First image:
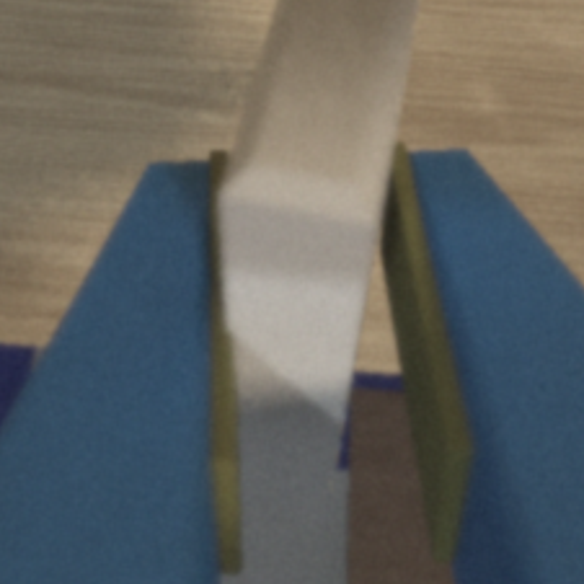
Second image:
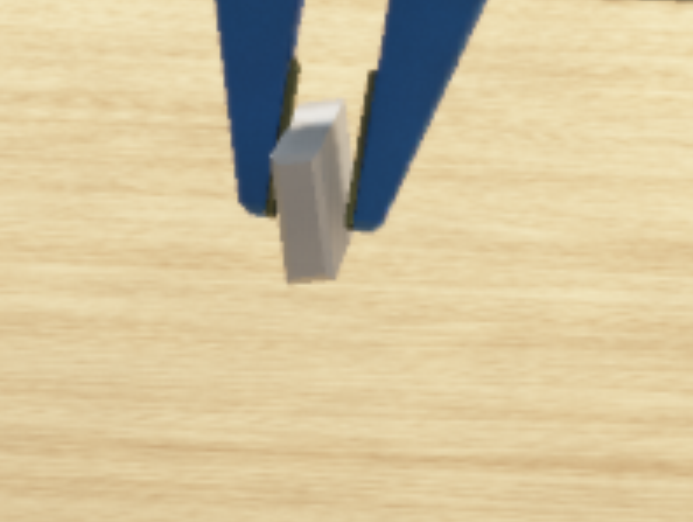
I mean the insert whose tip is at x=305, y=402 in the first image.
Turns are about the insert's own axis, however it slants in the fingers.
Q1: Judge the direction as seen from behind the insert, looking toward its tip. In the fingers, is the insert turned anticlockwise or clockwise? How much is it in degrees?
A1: clockwise, 16°
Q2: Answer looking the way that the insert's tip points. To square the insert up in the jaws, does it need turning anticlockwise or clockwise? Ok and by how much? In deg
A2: anticlockwise, 16°
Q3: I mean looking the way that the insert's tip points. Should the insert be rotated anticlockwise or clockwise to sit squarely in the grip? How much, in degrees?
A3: anticlockwise, 16°
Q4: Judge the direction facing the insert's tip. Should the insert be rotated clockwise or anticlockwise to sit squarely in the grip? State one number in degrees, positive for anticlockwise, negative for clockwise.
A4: -16
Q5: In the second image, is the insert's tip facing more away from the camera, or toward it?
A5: toward
